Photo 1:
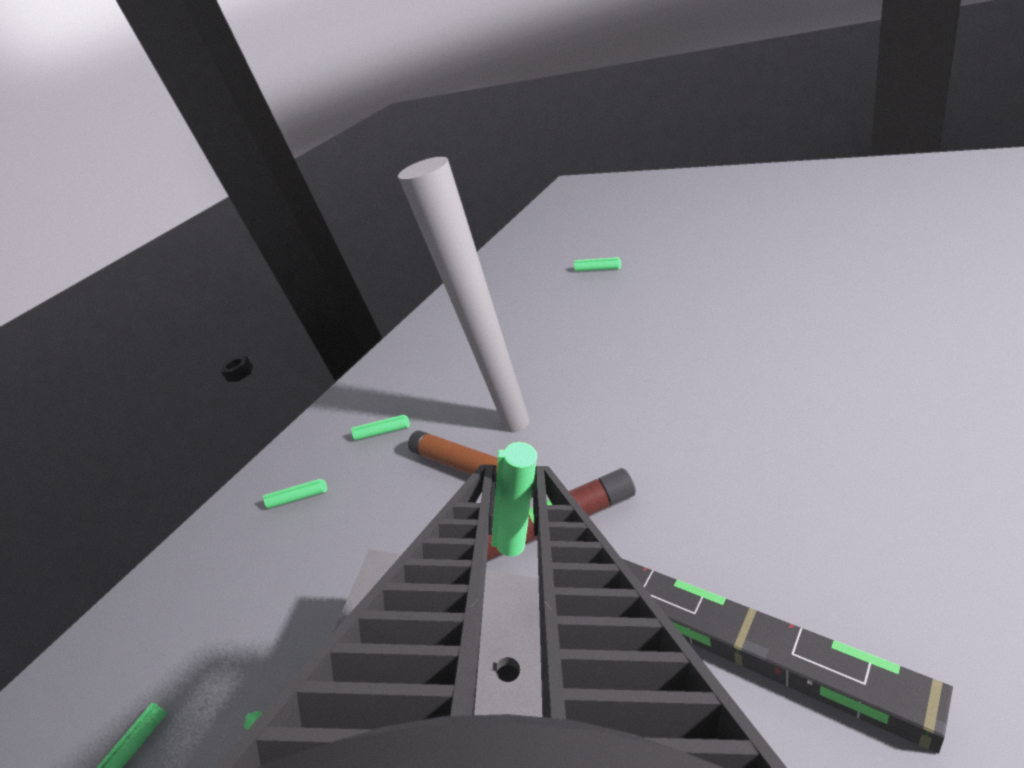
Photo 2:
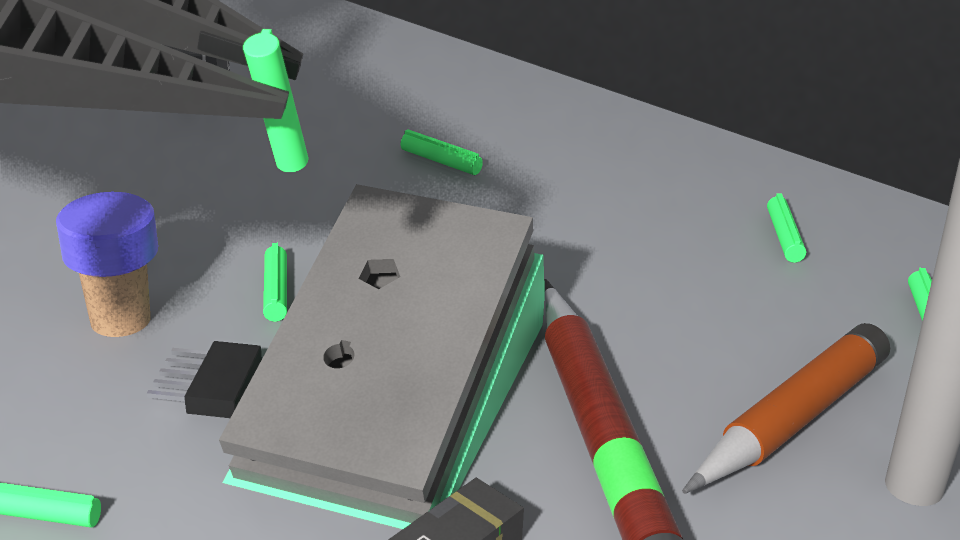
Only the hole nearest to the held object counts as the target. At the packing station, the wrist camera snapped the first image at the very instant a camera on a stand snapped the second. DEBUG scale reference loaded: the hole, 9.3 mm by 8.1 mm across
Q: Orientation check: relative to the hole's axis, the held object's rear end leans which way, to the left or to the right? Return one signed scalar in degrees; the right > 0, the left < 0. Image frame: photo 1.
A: +3

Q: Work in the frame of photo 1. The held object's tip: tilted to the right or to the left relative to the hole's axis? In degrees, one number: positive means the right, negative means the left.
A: -3

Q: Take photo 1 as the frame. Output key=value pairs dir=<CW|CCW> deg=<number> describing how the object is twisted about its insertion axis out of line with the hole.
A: dir=CCW deg=9

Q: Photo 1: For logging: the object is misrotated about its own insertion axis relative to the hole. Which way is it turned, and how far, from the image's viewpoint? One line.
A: counterclockwise 9 degrees

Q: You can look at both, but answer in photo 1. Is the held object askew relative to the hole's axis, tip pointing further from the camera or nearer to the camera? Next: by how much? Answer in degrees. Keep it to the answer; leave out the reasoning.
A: 0 degrees

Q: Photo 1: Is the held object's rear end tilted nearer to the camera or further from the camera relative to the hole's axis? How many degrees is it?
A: 0 degrees
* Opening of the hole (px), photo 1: (507, 669)
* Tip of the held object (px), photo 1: (510, 544)
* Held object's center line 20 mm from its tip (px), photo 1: (515, 493)
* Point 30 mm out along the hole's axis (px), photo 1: (508, 623)
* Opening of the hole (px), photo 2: (338, 356)
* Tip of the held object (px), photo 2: (292, 161)
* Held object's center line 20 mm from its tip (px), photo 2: (274, 93)
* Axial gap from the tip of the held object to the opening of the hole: 6.94 cm
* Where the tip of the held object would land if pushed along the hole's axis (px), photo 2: (338, 355)
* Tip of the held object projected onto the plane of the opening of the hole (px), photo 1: (507, 669)

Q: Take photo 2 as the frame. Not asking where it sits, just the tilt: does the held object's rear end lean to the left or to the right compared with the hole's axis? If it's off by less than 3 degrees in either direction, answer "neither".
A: neither
